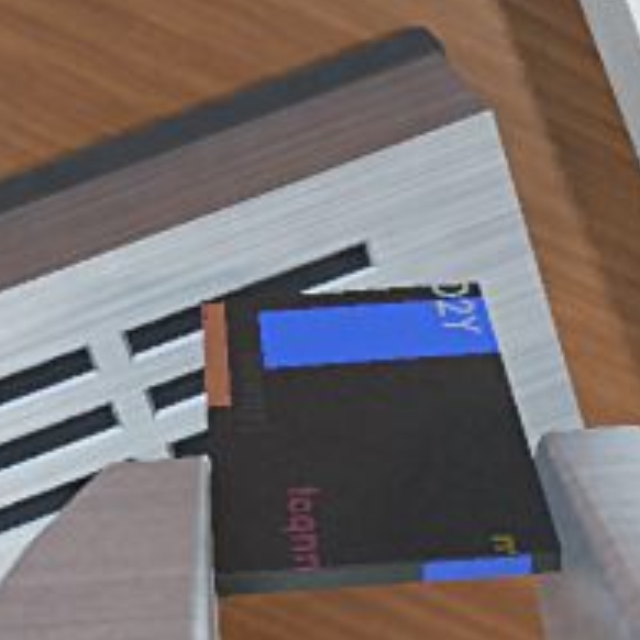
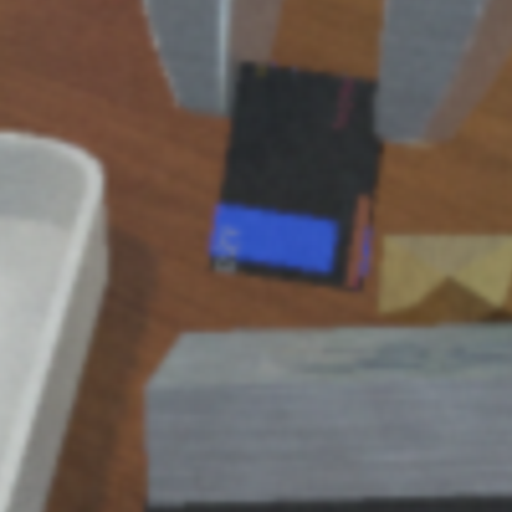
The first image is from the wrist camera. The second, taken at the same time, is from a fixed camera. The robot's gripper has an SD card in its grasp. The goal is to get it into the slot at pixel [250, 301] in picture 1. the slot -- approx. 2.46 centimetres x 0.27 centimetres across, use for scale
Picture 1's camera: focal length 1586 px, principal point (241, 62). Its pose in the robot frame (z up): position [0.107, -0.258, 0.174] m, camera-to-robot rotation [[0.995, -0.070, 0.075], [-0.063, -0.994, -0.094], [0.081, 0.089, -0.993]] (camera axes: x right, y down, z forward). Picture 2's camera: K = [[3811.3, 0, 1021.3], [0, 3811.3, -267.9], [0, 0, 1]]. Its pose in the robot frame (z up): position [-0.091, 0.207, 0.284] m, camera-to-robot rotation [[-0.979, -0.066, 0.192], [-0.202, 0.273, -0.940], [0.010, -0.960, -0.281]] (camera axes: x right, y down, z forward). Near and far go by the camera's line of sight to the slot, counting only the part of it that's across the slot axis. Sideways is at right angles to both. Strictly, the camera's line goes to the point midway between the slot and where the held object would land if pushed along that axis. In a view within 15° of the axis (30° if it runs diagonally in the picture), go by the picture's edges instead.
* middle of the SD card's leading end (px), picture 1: (340, 299)
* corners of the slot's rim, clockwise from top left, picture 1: (125, 334), (365, 244), (373, 268), (134, 358)
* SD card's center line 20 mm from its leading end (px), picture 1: (367, 456)
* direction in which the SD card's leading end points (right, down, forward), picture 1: [-0.05, -0.46, 0.89]
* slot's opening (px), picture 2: (338, 367)
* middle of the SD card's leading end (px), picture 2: (284, 280)
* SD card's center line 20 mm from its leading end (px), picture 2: (304, 149)
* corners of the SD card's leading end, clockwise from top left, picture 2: (208, 269), (213, 269), (362, 291), (357, 292)
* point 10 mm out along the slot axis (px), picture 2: (337, 303)
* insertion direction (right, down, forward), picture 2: [0.01, 1.00, 0.04]
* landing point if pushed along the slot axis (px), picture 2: (286, 375)
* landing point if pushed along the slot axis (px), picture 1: (306, 230)
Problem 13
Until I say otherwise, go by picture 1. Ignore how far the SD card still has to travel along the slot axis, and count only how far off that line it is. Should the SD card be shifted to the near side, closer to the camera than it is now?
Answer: No
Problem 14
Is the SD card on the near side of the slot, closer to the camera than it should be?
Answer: Yes
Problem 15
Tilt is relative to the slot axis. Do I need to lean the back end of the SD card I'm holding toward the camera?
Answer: Yes.
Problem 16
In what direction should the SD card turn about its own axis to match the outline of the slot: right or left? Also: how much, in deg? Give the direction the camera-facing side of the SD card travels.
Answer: 14° left
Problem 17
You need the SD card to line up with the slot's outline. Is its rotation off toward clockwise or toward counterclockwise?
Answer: It's off toward clockwise.
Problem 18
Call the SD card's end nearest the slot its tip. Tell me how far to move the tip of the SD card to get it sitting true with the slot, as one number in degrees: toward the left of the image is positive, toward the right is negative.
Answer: 9°
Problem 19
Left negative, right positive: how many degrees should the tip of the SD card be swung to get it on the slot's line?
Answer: -9°
